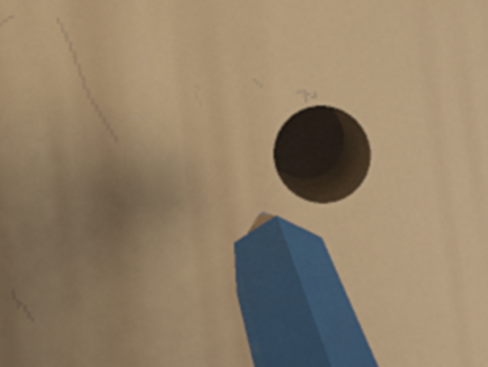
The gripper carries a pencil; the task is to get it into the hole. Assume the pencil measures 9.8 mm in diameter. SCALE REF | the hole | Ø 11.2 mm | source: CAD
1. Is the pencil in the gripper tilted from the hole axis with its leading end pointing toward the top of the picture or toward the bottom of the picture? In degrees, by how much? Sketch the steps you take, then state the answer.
Leading end at (263, 216)
30 mm back along its center line: (293, 308)
If it were straight, that would be at (271, 246)
The difference has a component of 63.0 px toward the bottom of the picture
At about 11.52 px/mm, that's 63.0 / 11.52 = 5.5 mm
Its rear end leans asin(5.5 / 30) = 11° that way, so its leading end points toward the top of the picture
Answer: 11° up
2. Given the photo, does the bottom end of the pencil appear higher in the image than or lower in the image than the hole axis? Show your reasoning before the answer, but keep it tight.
Leading end at (263, 216), hole at (322, 154)
Gap along the axis ≈ 15.6 mm
Pushed straight in, it lands at (259, 204)
Its miss has a component of 50.4 px toward the bottom of the picture
Scale that way ≈ 8.83 px/mm
Offset = 50.4 / 8.83 = 5.7 mm
Answer: lower
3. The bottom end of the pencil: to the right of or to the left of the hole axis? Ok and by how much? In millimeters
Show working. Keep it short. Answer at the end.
Leading end at (263, 216), hole at (322, 154)
Gap along the axis ≈ 15.6 mm
Pushed straight in, it lands at (259, 204)
Its miss has a component of 63.1 px to the left
Scale that way ≈ 8.76 px/mm
Offset = 63.1 / 8.76 = 7.2 mm
Answer: 7.2 mm left
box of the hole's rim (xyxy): [273, 105, 371, 203]
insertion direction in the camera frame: [0.08, 0.12, 0.99]
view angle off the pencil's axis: 16°
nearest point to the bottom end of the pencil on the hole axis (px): (330, 162)
